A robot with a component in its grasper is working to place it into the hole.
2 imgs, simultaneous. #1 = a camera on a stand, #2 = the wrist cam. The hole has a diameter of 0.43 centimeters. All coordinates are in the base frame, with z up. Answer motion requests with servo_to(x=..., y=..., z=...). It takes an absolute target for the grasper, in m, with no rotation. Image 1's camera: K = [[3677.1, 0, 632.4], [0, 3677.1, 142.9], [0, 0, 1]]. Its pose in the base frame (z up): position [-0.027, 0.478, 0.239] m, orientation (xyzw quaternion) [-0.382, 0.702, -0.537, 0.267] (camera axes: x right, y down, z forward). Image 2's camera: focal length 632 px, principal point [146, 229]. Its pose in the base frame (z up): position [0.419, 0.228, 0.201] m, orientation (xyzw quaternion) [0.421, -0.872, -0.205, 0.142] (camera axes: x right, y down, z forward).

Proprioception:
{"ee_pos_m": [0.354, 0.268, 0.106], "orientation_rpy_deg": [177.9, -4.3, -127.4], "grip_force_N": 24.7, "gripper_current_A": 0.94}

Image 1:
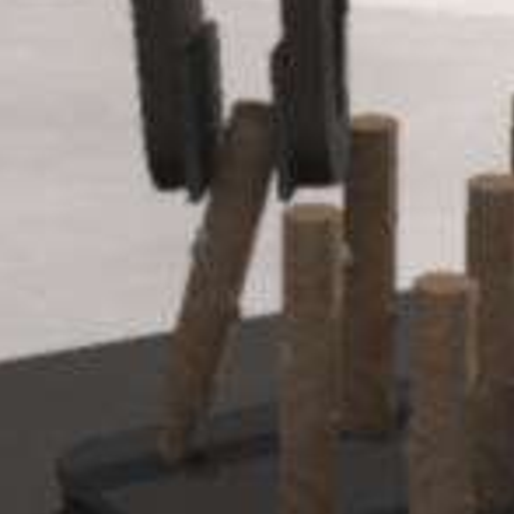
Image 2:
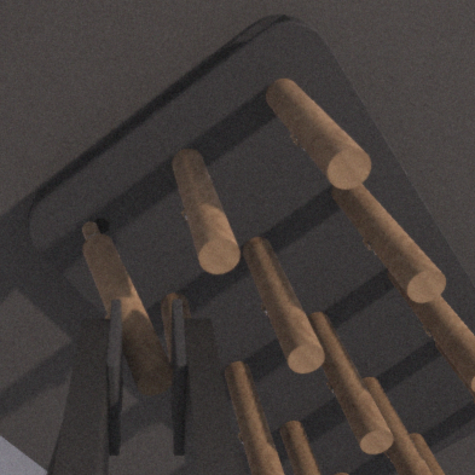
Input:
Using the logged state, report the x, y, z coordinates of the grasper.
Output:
[0.354, 0.268, 0.106]

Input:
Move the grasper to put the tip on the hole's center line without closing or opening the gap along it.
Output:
servo_to(x=0.352, y=0.266, z=0.106)
